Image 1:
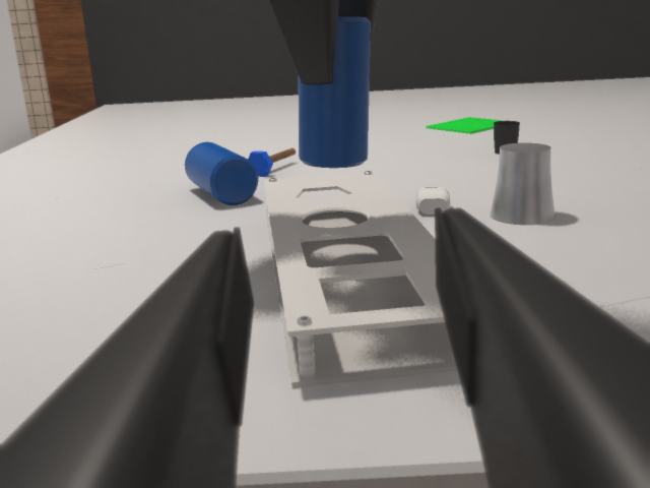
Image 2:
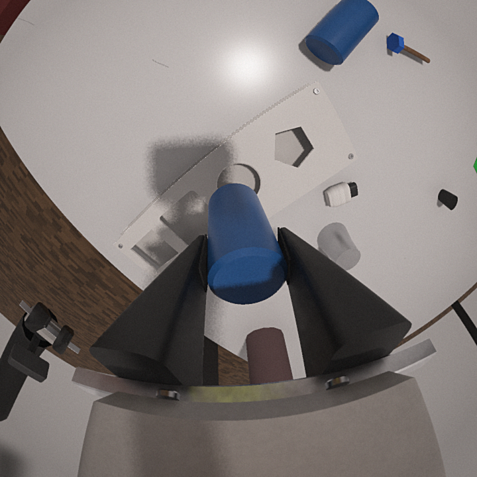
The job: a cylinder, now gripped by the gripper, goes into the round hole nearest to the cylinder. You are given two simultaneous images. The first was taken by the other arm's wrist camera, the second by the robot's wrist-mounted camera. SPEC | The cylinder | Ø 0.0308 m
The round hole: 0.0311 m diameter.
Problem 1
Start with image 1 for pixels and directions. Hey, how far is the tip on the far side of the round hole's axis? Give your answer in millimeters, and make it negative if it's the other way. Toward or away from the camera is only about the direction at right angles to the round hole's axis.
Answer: -6.0
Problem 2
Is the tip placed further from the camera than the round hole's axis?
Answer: no
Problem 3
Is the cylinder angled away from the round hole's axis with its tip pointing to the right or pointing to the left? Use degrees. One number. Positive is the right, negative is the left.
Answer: -3
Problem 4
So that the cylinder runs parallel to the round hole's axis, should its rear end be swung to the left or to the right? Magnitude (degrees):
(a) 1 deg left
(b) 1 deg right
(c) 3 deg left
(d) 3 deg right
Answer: c
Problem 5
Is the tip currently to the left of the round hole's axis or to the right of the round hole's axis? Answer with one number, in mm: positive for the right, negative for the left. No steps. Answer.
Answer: 0.4
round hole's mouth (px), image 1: (334, 217)
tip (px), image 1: (333, 162)
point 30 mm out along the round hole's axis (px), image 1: (331, 153)
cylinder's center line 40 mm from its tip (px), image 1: (333, 70)
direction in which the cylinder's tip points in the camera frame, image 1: [0.00, 0.96, 0.29]
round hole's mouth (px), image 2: (239, 185)
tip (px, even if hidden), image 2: (233, 205)
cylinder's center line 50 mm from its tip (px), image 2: (245, 261)
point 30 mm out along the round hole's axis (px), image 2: (242, 202)
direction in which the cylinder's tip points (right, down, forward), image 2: [-0.11, -0.59, 0.80]
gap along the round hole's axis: 27.2 mm
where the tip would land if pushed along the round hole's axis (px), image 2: (232, 189)
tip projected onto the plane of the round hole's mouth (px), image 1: (335, 220)
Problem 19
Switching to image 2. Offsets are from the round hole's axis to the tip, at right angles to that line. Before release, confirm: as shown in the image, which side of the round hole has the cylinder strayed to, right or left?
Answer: Left
